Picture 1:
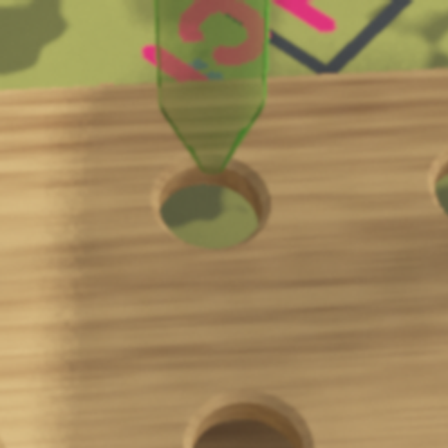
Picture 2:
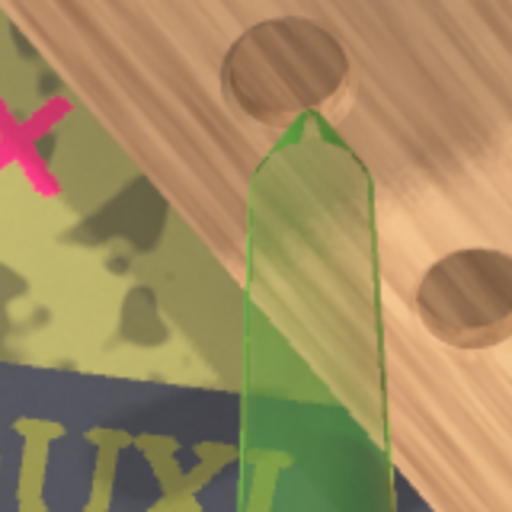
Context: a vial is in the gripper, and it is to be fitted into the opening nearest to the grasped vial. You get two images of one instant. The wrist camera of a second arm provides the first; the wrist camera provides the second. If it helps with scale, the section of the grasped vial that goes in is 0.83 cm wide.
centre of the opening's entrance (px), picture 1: [211, 201]
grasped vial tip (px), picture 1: [212, 165]
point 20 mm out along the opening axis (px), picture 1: [238, 28]
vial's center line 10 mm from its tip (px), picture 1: [211, 71]
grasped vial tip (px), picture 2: [310, 121]
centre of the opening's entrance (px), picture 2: [289, 79]
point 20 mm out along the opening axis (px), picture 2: [292, 240]
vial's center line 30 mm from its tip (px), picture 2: [316, 470]
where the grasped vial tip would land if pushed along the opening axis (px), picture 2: [308, 77]
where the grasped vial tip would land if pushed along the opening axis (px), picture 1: [204, 213]

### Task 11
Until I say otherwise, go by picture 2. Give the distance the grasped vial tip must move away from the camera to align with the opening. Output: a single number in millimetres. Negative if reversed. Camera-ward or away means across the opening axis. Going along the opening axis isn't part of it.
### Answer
0.1

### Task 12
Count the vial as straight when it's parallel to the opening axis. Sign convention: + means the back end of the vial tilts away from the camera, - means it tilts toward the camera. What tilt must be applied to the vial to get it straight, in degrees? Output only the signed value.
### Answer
-7

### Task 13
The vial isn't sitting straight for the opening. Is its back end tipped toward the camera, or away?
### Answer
Away

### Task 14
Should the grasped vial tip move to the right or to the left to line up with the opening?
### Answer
left

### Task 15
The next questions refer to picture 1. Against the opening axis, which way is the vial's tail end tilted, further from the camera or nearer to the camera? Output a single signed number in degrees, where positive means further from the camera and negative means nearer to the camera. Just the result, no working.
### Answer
3

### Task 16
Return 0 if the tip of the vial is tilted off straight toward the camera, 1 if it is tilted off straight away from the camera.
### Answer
0
